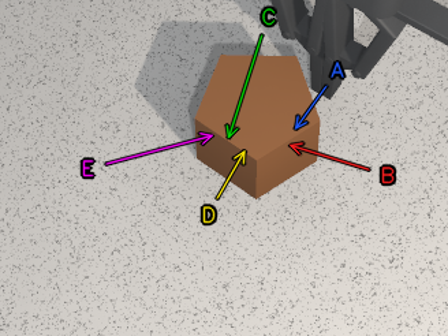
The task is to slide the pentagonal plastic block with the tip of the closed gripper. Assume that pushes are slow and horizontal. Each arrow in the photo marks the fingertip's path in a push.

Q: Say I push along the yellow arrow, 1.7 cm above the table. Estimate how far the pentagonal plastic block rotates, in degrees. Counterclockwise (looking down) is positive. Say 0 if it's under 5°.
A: 0
